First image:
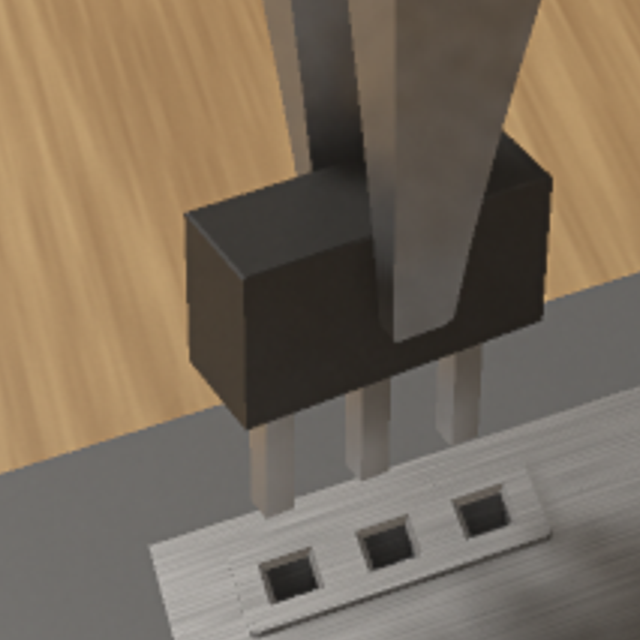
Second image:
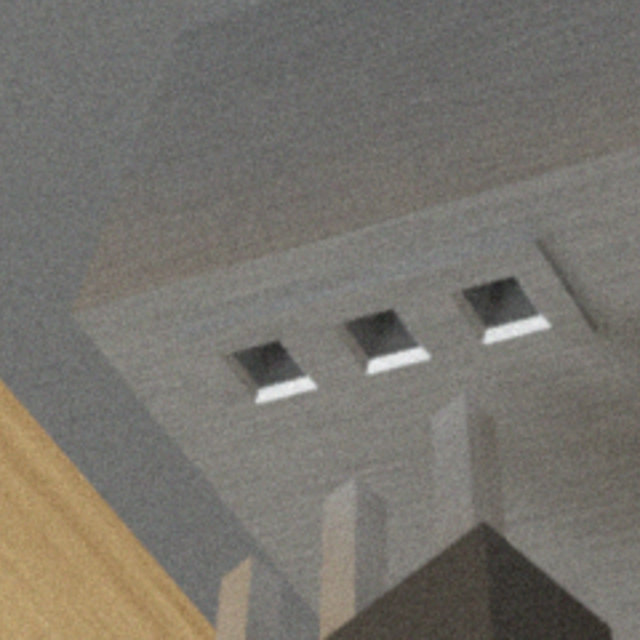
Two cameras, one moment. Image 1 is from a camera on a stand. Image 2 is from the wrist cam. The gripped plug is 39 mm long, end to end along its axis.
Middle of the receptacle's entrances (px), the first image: (388, 543)
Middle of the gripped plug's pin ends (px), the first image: (366, 467)
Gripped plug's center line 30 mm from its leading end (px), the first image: (371, 262)
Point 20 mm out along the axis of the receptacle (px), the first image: (360, 435)
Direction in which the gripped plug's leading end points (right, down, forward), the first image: [-0.10, 0.79, 0.60]
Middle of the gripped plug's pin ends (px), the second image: (355, 500)
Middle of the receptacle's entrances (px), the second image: (380, 341)
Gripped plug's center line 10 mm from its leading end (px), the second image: (354, 605)
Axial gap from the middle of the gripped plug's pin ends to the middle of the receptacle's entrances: 15 mm
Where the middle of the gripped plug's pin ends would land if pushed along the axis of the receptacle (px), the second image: (381, 347)
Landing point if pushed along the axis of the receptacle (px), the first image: (388, 548)

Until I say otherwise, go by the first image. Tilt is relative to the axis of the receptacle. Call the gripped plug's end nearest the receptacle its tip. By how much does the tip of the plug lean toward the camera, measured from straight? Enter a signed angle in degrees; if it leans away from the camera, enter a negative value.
5°

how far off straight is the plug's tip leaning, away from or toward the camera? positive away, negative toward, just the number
-5°

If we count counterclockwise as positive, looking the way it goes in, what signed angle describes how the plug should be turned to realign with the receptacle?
-16°

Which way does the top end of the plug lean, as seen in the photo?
Right

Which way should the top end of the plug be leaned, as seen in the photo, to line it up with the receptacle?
Left

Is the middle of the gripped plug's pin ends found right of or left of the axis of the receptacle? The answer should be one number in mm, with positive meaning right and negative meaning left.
0

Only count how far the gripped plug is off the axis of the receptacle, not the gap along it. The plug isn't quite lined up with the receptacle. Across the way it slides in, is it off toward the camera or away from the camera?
toward

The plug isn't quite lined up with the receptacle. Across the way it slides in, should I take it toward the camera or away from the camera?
away

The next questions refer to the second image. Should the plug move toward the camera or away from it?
toward

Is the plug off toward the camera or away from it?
away

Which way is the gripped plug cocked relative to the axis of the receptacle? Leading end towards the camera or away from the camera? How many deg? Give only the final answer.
Away, 11°

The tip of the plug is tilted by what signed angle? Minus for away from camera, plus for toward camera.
-11°
